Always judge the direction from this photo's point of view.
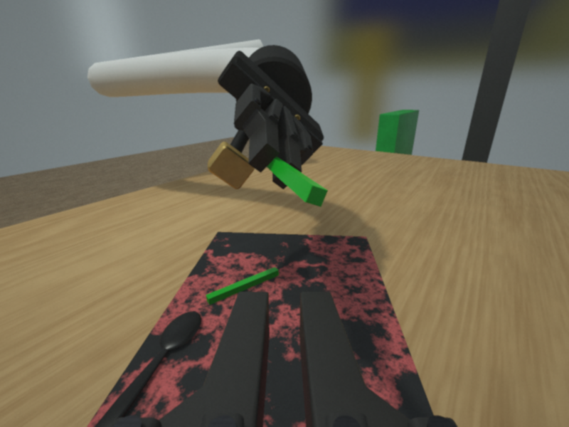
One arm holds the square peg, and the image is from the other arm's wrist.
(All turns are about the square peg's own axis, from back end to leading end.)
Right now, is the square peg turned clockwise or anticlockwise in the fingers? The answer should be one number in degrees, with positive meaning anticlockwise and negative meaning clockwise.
17.8
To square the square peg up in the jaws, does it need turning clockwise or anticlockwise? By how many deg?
17.8 degrees clockwise
